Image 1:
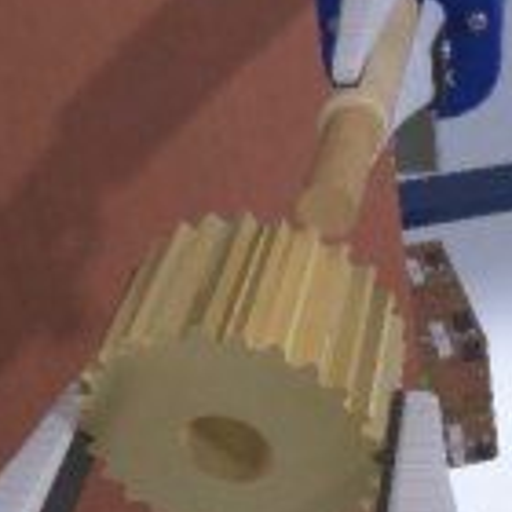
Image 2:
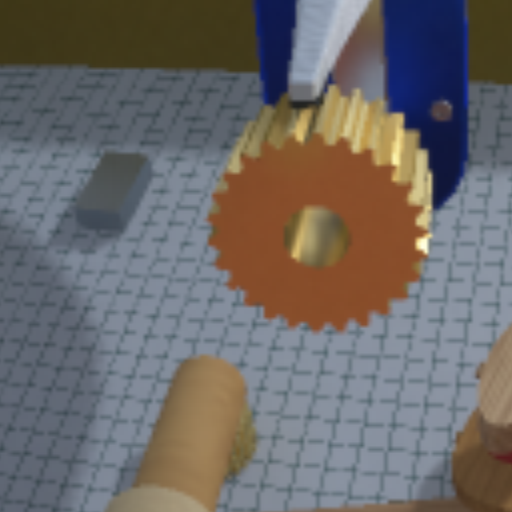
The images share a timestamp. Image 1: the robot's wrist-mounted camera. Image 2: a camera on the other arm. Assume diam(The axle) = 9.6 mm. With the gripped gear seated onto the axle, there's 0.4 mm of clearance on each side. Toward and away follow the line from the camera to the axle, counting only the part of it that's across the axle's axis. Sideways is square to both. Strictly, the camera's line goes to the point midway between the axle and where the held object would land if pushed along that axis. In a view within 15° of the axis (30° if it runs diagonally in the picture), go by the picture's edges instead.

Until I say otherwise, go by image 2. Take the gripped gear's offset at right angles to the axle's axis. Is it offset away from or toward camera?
Toward
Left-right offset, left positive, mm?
-8.3 mm
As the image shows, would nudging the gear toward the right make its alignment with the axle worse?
Yes
